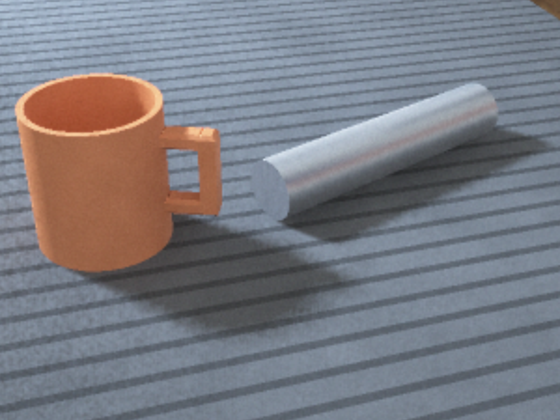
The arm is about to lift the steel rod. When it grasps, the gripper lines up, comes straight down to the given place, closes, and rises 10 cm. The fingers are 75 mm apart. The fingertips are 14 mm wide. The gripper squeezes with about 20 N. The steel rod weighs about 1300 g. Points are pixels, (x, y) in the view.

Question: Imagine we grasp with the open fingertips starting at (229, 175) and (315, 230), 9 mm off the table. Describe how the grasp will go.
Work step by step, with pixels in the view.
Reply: Way in: clear.
The fingers overlap it by 26 mm from their tips.
Width at the pads: 35 mm
Once gripped, the pads press on it head-on.
Weight: about 1300 g
Center of mass: (383, 145), 84 mm horizontally from the middle of where it's gripped
That's more twist than the pads can resist.
Answer: It swings in the fingers, since they grip too far from its center of mass.
